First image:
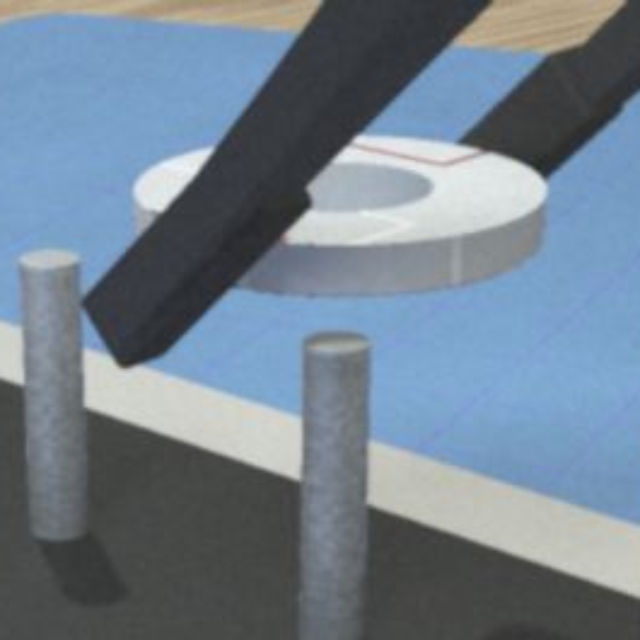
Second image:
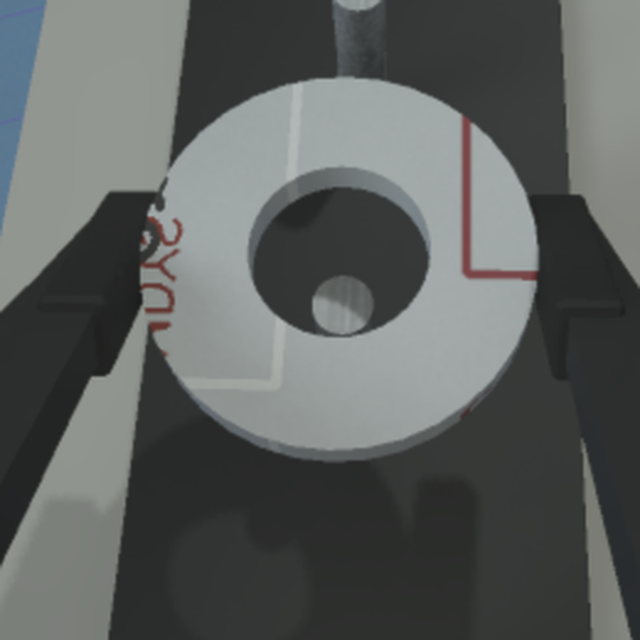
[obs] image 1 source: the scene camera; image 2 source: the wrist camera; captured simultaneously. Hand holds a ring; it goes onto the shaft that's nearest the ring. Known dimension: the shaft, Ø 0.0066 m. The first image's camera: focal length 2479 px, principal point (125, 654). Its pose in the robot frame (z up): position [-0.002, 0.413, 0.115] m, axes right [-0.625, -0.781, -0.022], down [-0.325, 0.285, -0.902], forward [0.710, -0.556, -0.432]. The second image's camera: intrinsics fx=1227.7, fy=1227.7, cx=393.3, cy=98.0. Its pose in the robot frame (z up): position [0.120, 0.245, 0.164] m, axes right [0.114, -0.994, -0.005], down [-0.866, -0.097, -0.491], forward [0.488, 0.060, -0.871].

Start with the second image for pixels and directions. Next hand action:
It's lined up and straight, so guide it straight on.
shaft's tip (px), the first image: (336, 341)
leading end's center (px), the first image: (338, 236)
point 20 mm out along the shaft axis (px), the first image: (339, 134)
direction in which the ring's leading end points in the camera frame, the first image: [0.02, 0.90, 0.43]
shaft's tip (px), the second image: (342, 304)
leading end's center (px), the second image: (341, 267)
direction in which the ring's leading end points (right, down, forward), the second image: [0.00, 0.49, 0.87]
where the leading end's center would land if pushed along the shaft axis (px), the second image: (345, 302)
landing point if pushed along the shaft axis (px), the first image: (336, 340)
